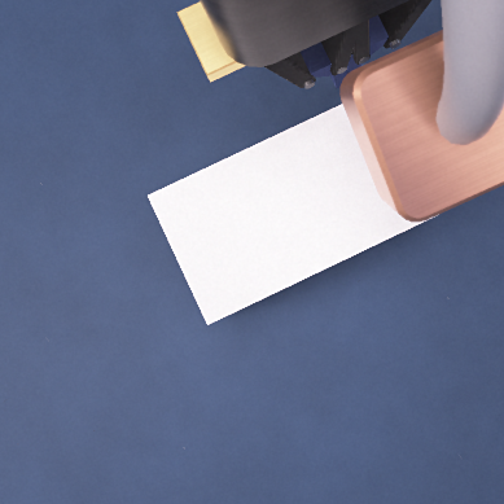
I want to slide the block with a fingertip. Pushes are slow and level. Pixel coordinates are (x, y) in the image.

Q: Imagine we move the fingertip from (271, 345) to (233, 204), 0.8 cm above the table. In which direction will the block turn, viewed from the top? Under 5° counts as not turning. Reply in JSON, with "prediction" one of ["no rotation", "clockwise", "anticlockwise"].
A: {"prediction": "clockwise"}
